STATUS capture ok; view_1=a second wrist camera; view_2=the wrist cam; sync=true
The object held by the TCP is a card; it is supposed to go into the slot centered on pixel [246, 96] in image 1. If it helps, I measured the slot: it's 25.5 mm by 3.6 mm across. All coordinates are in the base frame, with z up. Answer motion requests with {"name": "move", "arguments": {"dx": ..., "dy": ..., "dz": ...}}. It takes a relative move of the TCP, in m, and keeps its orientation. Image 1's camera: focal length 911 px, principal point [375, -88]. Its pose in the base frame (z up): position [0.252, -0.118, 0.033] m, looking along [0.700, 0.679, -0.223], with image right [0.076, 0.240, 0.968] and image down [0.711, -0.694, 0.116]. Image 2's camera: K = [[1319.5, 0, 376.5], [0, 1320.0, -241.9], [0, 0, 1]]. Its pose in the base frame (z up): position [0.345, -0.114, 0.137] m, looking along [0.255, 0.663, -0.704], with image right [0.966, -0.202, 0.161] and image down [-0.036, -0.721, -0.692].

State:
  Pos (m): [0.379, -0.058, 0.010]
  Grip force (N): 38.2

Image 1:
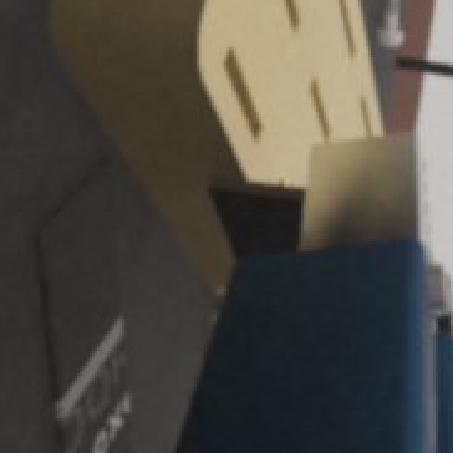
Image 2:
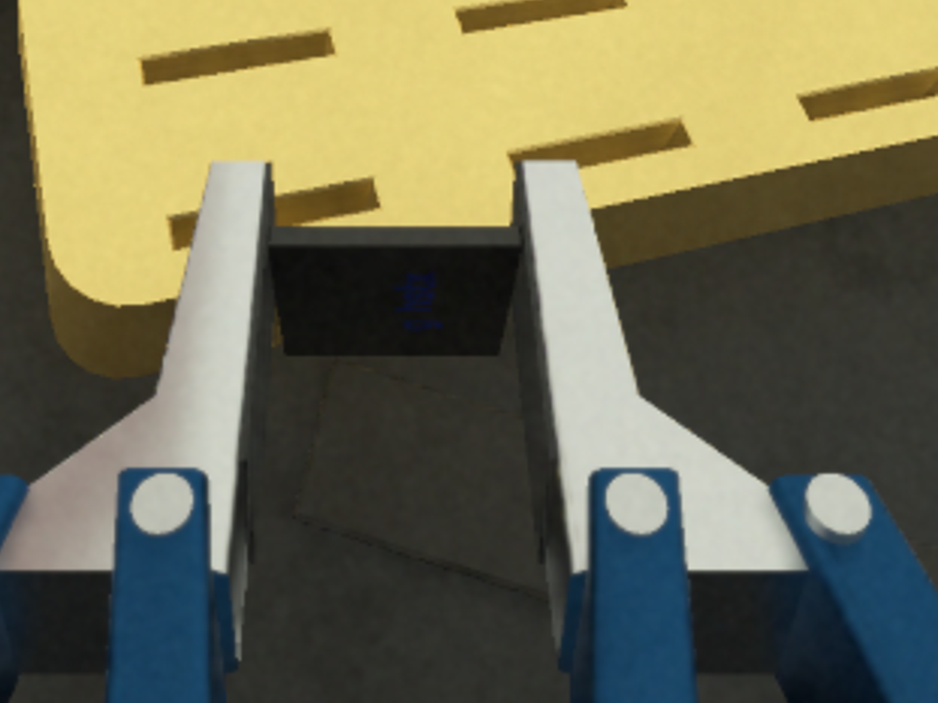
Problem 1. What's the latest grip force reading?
38.2 N

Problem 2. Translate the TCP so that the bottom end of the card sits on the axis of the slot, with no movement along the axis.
{"name": "move", "arguments": {"dx": -0.010, "dy": 0.018, "dz": 0.000}}
